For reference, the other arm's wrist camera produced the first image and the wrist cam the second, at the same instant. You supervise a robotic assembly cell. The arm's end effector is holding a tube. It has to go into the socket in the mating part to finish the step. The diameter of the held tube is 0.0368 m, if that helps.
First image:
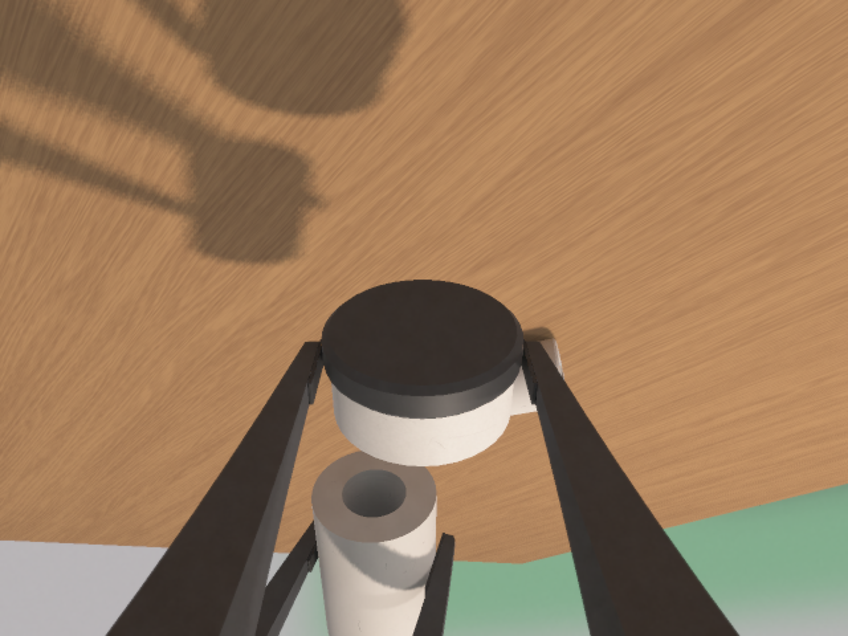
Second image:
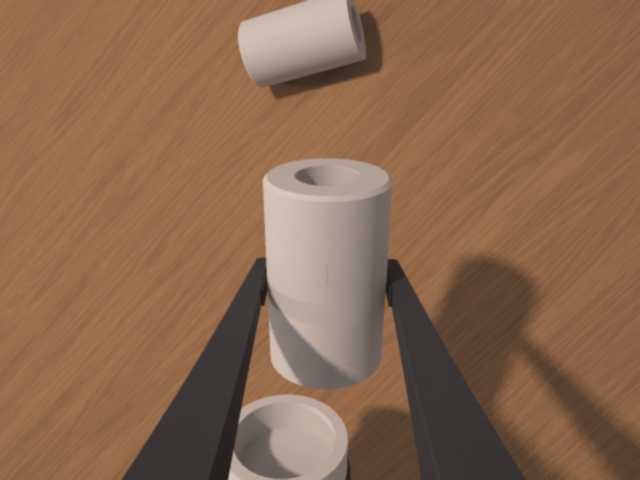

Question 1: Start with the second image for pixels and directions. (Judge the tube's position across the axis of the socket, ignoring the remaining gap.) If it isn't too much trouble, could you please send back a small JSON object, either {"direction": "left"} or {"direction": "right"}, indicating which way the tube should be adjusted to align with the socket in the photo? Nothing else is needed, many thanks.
{"direction": "left"}

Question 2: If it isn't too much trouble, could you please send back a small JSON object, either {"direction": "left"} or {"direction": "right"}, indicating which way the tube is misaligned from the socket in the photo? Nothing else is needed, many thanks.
{"direction": "right"}

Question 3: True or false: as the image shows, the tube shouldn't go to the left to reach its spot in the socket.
False
